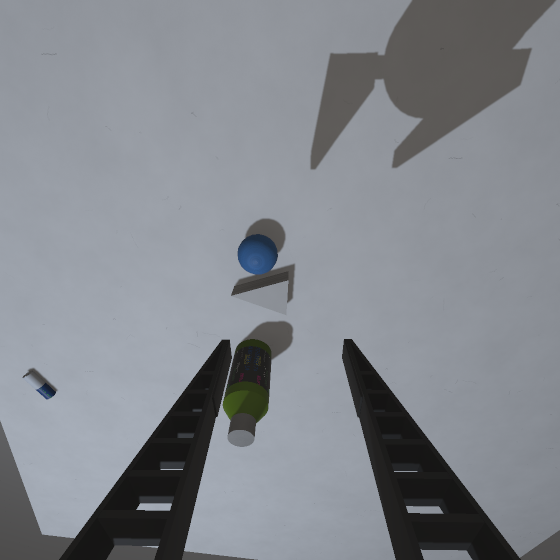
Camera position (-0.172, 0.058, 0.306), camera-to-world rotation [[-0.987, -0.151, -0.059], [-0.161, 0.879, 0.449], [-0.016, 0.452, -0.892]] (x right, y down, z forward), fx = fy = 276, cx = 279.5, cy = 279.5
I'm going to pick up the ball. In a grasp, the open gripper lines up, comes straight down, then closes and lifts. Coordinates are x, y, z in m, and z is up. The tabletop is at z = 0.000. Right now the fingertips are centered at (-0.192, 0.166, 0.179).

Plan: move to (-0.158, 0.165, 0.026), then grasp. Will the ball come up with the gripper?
Yes

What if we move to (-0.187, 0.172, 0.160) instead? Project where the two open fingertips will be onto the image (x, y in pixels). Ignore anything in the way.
(228, 336) and (328, 335)

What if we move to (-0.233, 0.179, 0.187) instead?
(296, 383) and (407, 383)

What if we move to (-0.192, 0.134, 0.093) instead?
(252, 247) and (333, 246)

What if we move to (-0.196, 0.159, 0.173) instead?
(239, 333) and (350, 333)
